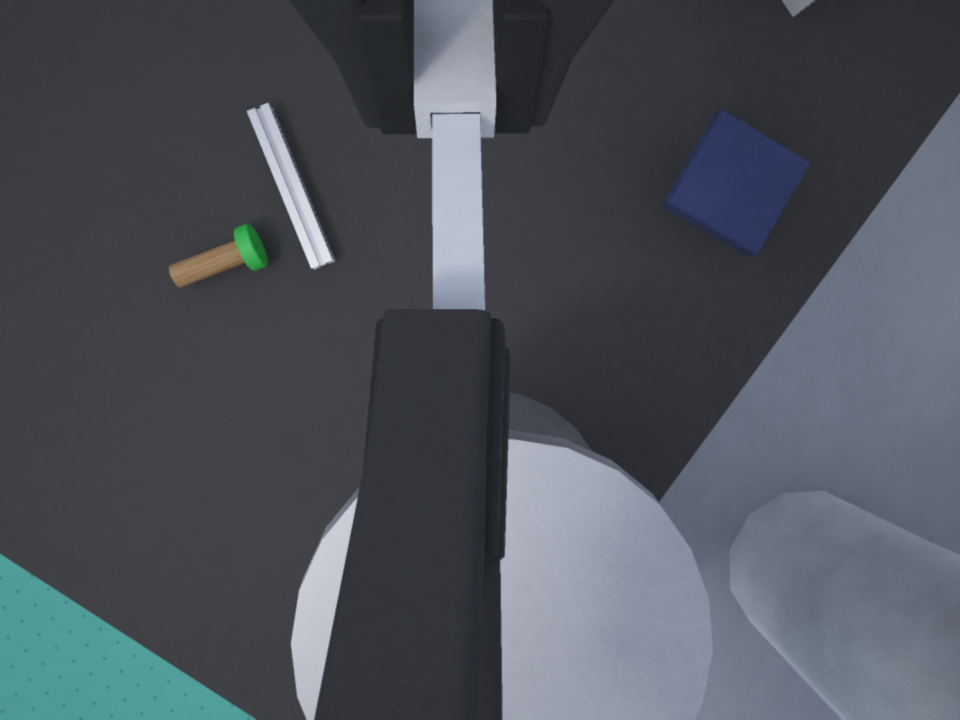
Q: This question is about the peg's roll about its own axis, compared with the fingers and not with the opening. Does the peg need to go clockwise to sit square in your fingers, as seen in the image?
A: No
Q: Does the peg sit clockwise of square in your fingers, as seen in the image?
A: Yes
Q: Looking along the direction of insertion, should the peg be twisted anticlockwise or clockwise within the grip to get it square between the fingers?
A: anticlockwise
